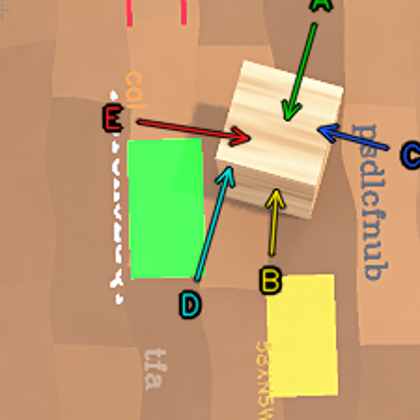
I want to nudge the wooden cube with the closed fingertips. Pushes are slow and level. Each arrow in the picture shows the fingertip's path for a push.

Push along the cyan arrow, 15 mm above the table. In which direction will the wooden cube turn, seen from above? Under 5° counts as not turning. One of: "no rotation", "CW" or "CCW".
CW
